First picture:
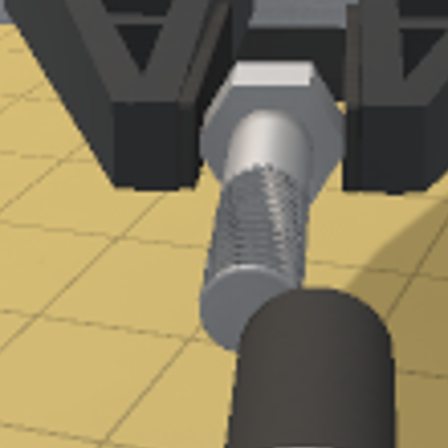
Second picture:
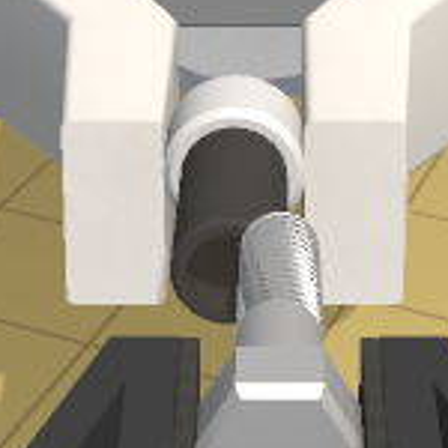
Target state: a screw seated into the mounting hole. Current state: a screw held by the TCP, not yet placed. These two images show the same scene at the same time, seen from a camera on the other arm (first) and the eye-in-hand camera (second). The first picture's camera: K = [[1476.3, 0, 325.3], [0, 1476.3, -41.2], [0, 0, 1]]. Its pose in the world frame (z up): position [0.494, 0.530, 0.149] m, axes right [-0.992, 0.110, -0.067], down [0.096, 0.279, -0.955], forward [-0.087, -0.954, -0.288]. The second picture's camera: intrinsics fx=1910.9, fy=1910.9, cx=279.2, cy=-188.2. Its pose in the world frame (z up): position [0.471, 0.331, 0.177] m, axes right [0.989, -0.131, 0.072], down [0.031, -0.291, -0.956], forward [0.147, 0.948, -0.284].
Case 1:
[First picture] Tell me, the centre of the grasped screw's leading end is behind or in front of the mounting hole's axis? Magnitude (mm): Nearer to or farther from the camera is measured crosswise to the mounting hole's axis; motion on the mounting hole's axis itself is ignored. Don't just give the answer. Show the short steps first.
The first picture: tip at (249, 312), mounting hole at (316, 350)
The second picture: tip at (279, 246), mounting hole at (228, 273)
Let g be the gap along the axis, d the offset away from the first picture's camera, and s the offset to the right in the first picture
s ≈ -3.9 mm
In the first picture it looks 1.9 mm out along the axis: 0.54 g - 0.84 d - 0.03 s = 1.9
In the second picture it looks -2.1 mm out along the axis: 0.48 g + 0.87 d + 0.12 s = -2.1
Solving: g = 0.2 mm, d = -2.0 mm
Final answer: In front, 2.0 mm
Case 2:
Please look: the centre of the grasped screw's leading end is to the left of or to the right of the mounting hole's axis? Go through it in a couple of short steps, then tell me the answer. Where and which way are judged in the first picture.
Tip at (249, 312), mounting hole at (316, 350)
Gap along the axis ≈ 0.2 mm
Pushed straight in, it lands at (249, 314)
Its miss has a component of 69.6 px to the left
Scale that way ≈ 17.67 px/mm
Offset = 69.6 / 17.67 = 3.9 mm
Final answer: Left
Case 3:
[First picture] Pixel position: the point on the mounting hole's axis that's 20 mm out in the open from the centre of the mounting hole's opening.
(324, 189)
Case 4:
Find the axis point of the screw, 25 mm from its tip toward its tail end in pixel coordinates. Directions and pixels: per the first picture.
(274, 127)
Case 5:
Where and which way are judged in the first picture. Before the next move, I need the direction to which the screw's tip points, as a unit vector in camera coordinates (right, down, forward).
[-0.02, 0.31, -0.95]
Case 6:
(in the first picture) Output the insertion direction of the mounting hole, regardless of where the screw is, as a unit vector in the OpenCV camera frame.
[-0.02, 0.31, -0.95]
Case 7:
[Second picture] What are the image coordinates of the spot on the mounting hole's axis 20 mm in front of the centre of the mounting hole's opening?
(220, 428)
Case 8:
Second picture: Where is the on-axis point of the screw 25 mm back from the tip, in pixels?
(279, 443)
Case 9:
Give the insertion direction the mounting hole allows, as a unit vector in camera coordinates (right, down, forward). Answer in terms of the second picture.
[0.00, -0.26, 0.96]
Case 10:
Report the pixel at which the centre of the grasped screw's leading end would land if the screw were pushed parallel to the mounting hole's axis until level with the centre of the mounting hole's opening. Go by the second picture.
(279, 245)
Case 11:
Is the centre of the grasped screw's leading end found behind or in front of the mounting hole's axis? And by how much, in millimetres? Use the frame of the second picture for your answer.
In front, 2.4 mm
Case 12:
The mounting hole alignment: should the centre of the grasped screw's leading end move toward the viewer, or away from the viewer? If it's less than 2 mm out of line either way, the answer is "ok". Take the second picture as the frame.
Away
